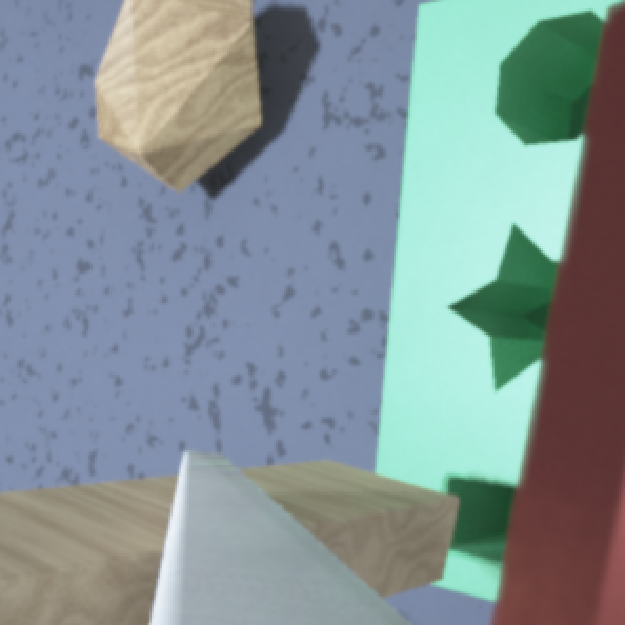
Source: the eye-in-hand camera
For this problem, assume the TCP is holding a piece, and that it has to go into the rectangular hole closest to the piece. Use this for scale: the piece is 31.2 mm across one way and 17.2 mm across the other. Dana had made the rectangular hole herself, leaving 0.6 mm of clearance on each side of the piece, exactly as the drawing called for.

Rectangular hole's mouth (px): (507, 525)
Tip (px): (381, 517)
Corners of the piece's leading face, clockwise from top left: (325, 458), (459, 497), (442, 582), (312, 534)
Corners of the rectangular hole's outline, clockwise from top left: (446, 475), (584, 499), (574, 580), (438, 548)
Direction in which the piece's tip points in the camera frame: [0.73, -0.04, 0.69]
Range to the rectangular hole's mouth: 23.0 cm
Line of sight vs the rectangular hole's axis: 25°
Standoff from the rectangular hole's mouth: 42.8 mm
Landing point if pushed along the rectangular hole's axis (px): (477, 499)
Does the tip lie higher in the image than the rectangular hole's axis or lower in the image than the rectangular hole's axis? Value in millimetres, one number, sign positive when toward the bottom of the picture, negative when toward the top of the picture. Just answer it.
-7.5
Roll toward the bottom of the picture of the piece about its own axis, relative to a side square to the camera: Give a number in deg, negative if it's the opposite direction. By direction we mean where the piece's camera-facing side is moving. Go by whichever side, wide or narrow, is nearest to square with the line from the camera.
26
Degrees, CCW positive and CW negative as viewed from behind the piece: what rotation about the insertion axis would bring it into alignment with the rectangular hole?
5°
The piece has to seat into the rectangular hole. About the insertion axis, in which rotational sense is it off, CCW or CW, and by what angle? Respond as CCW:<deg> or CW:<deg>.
CW:5
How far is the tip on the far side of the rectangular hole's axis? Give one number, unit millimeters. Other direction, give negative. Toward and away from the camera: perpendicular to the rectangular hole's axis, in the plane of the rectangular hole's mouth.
5.3
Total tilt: 0°
